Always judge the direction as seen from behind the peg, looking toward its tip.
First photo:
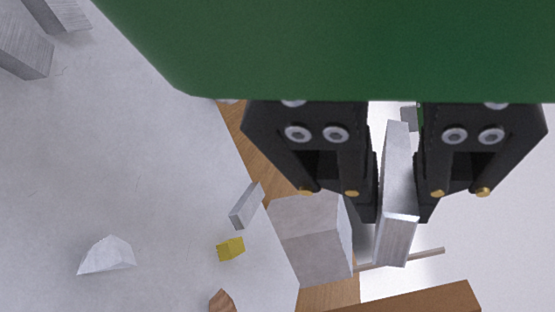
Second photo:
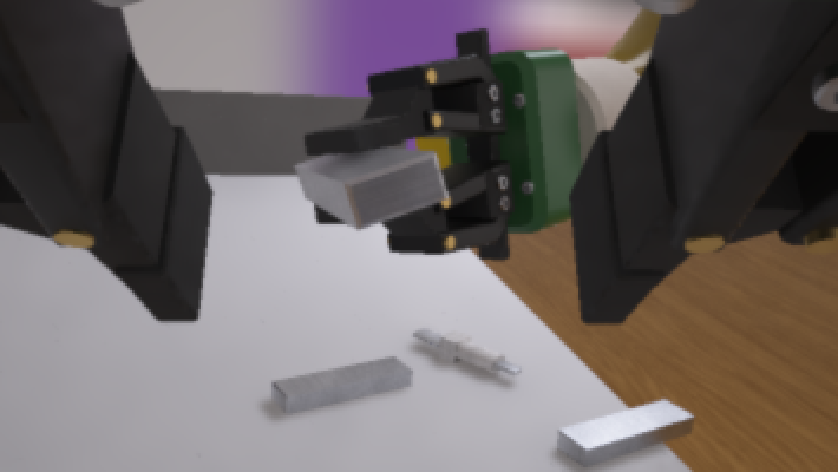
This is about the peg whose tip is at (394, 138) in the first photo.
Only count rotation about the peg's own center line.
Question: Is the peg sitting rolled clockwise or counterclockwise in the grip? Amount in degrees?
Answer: Clockwise, 10 degrees
